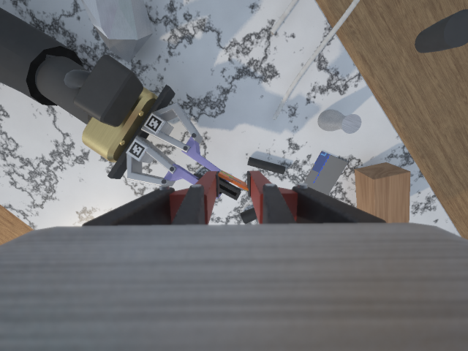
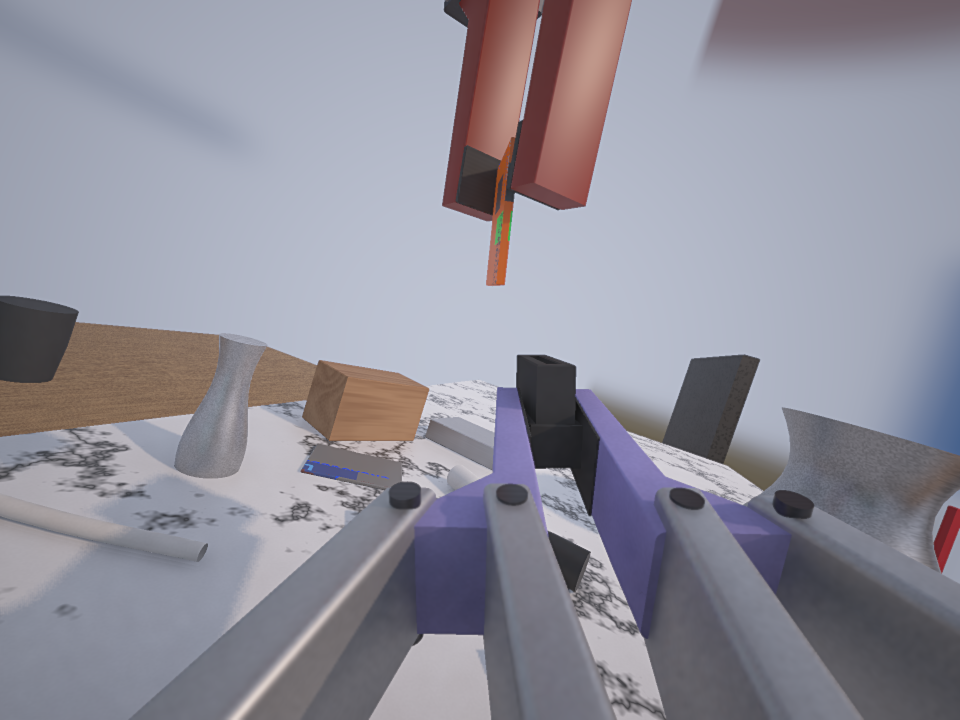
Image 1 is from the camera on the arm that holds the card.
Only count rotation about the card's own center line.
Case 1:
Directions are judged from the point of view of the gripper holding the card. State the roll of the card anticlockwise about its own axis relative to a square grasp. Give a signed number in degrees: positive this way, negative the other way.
-29
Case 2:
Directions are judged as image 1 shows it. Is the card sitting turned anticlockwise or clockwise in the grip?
clockwise
